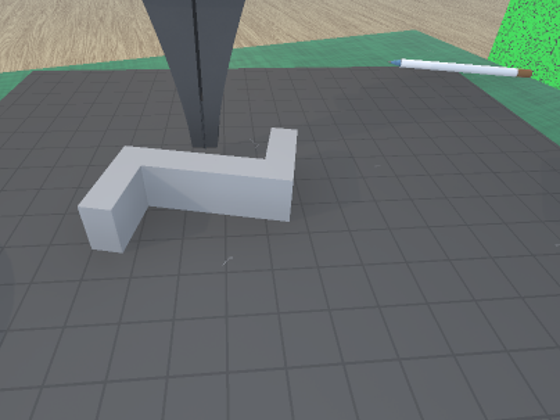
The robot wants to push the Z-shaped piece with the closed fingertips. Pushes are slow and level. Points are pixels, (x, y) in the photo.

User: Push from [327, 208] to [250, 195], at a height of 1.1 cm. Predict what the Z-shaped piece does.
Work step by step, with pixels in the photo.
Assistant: In the photo, it goes mostly left.
The center of mass is at [205, 183].
The push's line passes through the center of mass.
Pushing left, through the center of mass, slides it with almost no turn.
Answer: It slides along with almost no turn.
